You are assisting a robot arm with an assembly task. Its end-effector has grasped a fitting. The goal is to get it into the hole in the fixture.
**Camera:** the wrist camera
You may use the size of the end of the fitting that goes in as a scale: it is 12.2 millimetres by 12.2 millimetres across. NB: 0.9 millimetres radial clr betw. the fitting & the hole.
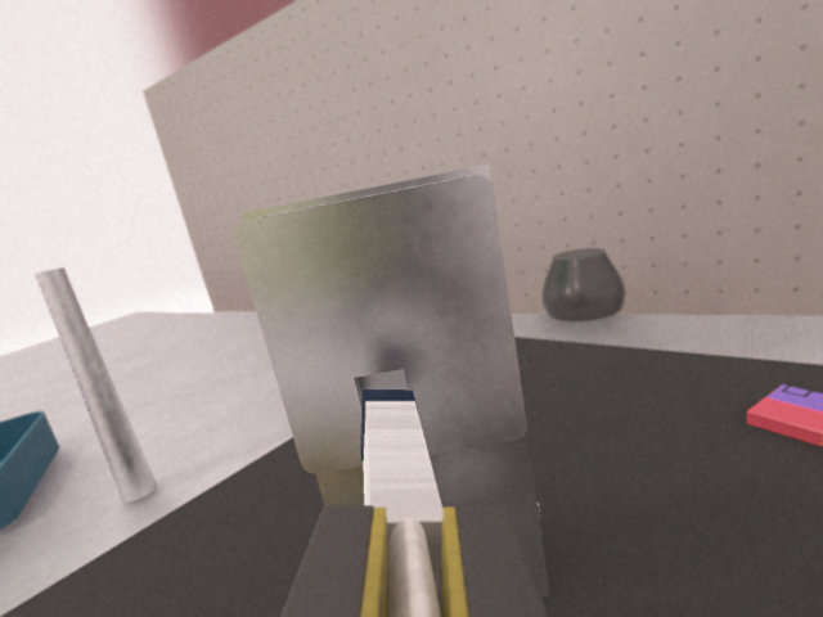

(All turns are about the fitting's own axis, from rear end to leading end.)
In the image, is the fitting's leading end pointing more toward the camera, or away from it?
Away
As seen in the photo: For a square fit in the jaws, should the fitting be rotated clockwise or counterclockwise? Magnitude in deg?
Counterclockwise, 4°
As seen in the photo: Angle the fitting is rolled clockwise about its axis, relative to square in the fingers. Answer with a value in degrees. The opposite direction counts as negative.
+4
